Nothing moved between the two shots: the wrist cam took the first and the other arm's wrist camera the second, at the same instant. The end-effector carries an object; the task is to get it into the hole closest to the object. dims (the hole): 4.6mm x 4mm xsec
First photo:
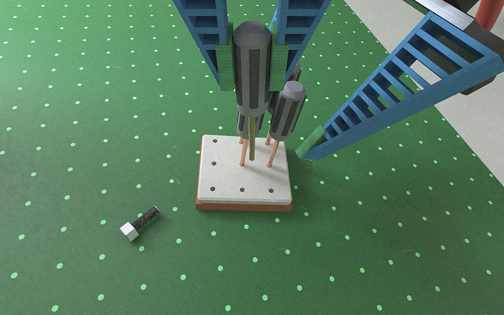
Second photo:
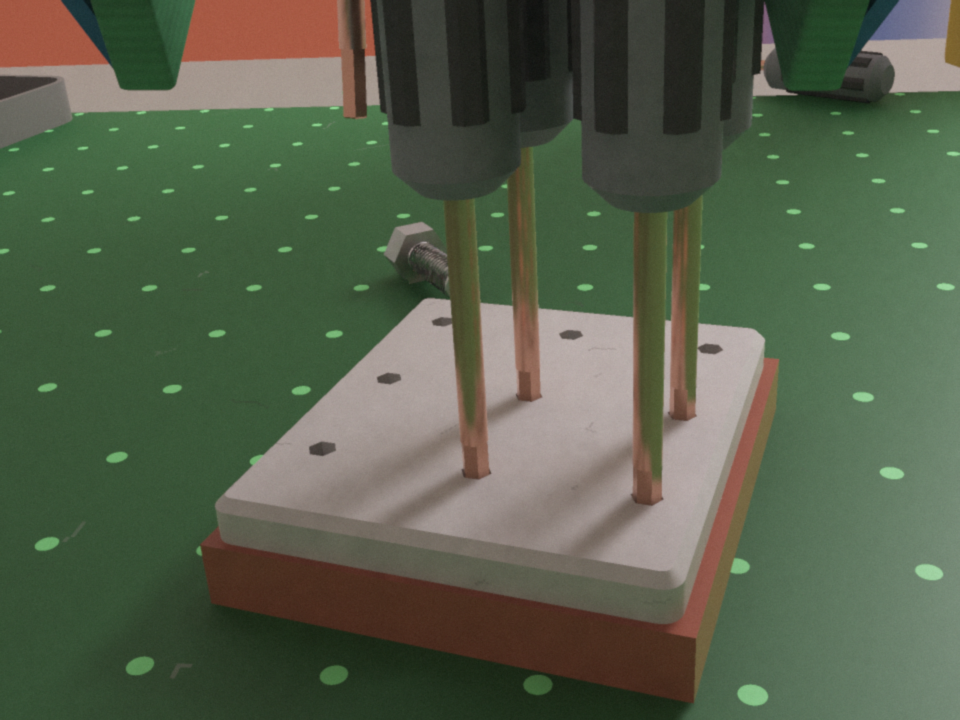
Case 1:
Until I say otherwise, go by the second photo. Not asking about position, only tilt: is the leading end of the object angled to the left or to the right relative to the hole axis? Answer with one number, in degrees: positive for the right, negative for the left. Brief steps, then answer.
Leading end at [355, 117]
10 mm back along its center line: [352, 48]
If it were straight, that would be at [348, 49]
The difference has a component of 4.4 px to the right
At about 6.85 px/mm, that's 4.4 / 6.85 = 0.6 mm
Its upper end leans asin(0.6 / 10) = 3° that way, so its leading end points to the left
Answer: -3
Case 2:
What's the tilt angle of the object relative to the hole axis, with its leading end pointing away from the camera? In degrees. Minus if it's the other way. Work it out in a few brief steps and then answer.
Leading end at [355, 117]
10 mm back along its center line: [352, 48]
If it were straight, that would be at [348, 49]
The difference has a component of 1.4 px further from the camera
At about 1.21 px/mm, that's 1.4 / 1.21 = 1.2 mm
Its upper end leans asin(1.2 / 10) = 7° that way, so its leading end points nearer to the camera
Answer: -7
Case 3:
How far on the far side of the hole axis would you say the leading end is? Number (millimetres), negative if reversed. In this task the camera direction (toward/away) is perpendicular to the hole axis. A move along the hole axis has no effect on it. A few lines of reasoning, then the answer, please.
The second photo: leading end at [355, 117], hole at [389, 378]
The first photo: leading end at [251, 158], hole at [242, 189]
Let g be the gap along the axis, d the offset away from the second photo's camera, and s the offset to the right in the second photo
s ≈ -1.1 mm
In the second photo it looks 39.4 mm out along the axis: 0.9 g + 0.44 d = 39.4
In the first photo it looks 22.1 mm out along the axis: 0.49 g - 0.54 d + 0.68 s = 22.1
Solving: g = 44.7 mm, d = -1.8 mm
Answer: -1.8
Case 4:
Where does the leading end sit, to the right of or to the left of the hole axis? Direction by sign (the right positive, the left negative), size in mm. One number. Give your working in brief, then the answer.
Leading end at [355, 117], hole at [389, 378]
Gap along the axis ≈ 44.9 mm
Pushed straight in, it lands at [382, 384]
Its miss has a component of 6.8 px to the left
Scale that way ≈ 5.98 px/mm
Offset = 6.8 / 5.98 = 1.1 mm
Answer: -1.1
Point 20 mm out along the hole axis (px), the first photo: [244, 177]
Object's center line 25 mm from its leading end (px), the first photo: [251, 135]
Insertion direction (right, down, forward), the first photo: [-0.13, 0.57, 0.81]
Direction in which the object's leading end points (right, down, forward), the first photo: [0.00, 0.58, 0.81]
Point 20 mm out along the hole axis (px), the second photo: [377, 267]
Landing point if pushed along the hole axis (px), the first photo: [244, 190]
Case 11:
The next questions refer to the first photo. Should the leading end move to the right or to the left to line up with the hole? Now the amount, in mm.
2.2 mm left
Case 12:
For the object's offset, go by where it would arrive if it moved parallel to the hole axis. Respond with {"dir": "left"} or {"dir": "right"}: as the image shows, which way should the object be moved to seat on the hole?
{"dir": "left"}
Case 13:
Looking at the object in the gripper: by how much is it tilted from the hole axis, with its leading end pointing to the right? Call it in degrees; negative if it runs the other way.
7
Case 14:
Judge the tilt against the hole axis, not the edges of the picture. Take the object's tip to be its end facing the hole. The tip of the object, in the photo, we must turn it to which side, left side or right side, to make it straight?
left
